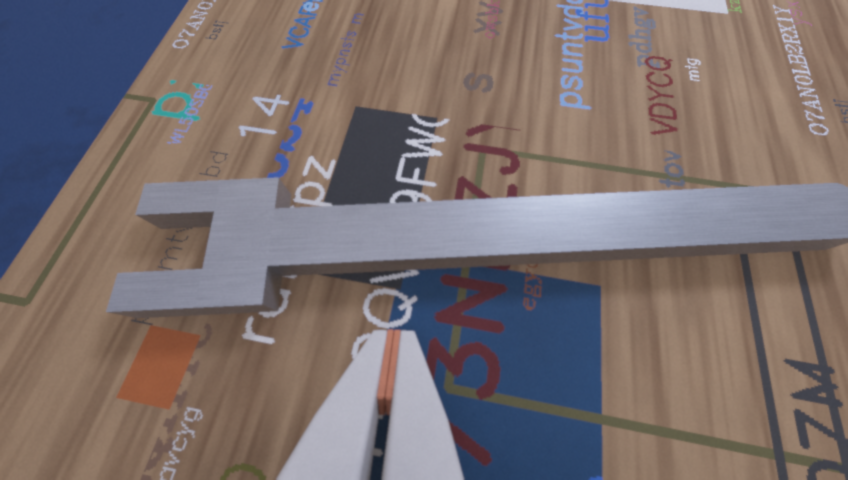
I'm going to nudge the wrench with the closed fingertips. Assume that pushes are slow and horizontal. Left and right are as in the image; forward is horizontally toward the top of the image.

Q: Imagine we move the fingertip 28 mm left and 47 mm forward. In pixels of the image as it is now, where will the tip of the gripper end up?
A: (321, 201)

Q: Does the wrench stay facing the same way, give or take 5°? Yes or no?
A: No

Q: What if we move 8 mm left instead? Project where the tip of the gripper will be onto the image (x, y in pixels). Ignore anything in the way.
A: (370, 337)
